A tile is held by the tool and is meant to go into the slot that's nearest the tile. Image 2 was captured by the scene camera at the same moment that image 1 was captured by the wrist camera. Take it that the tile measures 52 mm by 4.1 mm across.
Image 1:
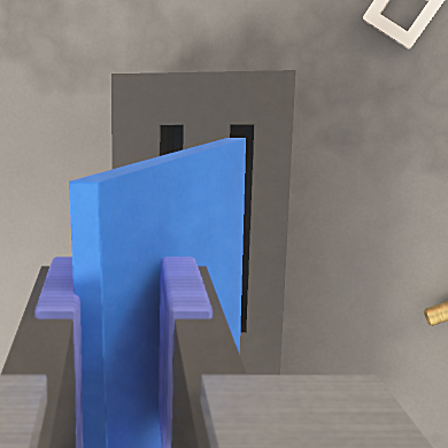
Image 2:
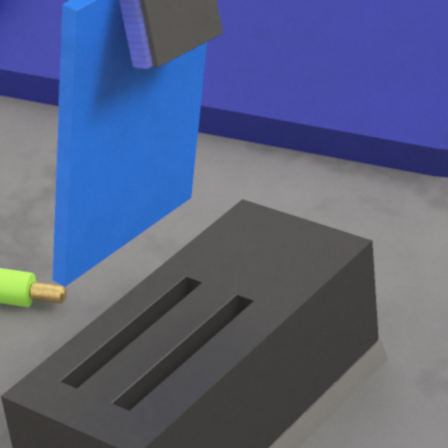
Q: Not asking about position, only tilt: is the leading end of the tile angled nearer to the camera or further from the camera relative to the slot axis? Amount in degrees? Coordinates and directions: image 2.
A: further, 5°
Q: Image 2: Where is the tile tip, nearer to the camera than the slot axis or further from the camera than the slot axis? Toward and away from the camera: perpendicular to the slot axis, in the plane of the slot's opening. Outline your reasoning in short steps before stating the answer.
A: Leading end at (124, 238), slot at (133, 329)
Gap along the axis ≈ 28.5 mm
Pushed straight in, it lands at (138, 325)
Its miss has a component of 3.4 px further from the camera
Scale that way ≈ 2.19 px/mm
Offset = 3.4 / 2.19 = 1.6 mm
Answer: further
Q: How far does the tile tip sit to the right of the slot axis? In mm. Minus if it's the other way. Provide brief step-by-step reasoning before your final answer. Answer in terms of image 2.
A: Leading end at (124, 238), slot at (133, 329)
Gap along the axis ≈ 28.5 mm
Pushed straight in, it lands at (138, 325)
Its miss has a component of 5.6 px to the right
Scale that way ≈ 3.71 px/mm
Offset = 5.6 / 3.71 = 1.5 mm
Answer: 1.5
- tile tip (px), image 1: (233, 257)
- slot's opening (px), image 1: (238, 232)
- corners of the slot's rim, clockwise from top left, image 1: (230, 124), (254, 124), (246, 332), (223, 332)
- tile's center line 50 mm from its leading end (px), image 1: (162, 318)
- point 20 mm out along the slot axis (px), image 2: (123, 269)
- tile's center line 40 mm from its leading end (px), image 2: (133, 110)
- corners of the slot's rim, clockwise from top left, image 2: (59, 380), (186, 275), (202, 281), (76, 388)
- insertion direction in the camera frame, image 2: [0.11, 0.82, 0.57]
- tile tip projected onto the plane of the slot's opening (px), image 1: (238, 240)
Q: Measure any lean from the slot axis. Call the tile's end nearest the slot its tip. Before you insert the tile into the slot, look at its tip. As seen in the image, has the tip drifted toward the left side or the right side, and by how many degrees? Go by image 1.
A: The right side, 11 degrees
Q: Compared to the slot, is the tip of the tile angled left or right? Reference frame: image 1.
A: Right.
